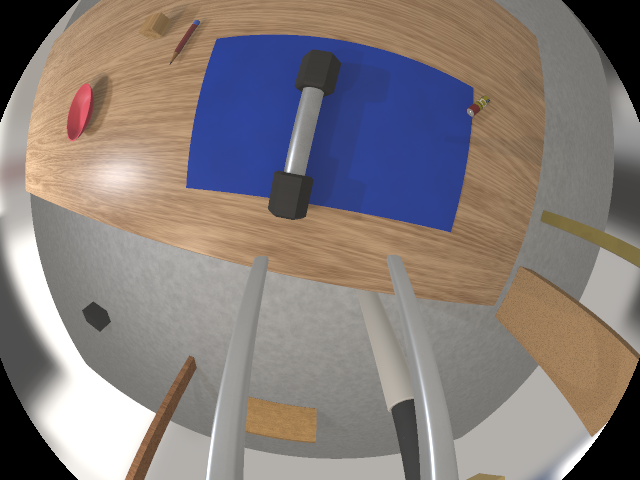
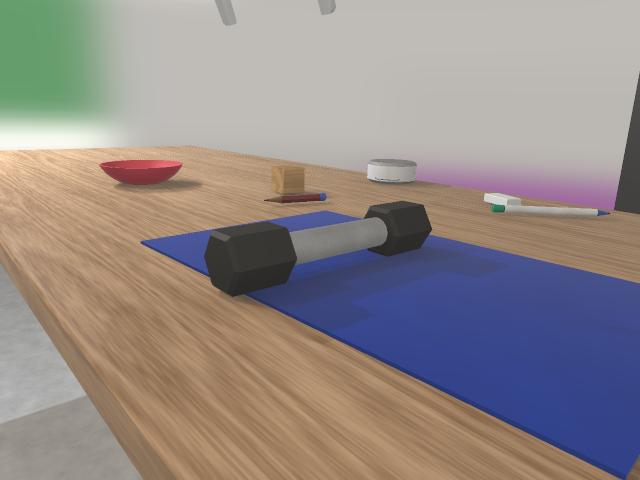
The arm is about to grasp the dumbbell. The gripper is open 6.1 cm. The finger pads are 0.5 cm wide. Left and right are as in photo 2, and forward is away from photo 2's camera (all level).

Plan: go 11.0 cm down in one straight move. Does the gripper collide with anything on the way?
No.
